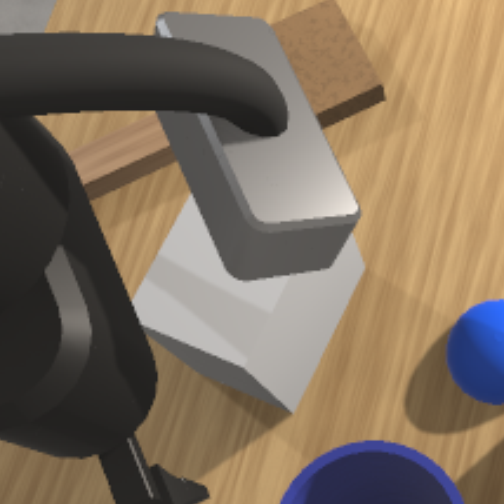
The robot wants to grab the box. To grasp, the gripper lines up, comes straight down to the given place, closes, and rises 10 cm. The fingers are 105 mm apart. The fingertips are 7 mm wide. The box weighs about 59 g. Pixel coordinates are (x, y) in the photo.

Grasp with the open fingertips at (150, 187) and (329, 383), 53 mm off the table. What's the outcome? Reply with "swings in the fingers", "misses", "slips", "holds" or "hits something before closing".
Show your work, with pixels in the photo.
Way in: clear.
The fingers overlap it by 17 mm from their tips.
Width at the pads: 53 mm
Once gripped, the pads press on it about 25° from head-on.
Weight: about 59 g
Center of mass: (259, 288), 6 mm horizontally from the middle of where it's gripped
The pads can hold that.
Answer: holds
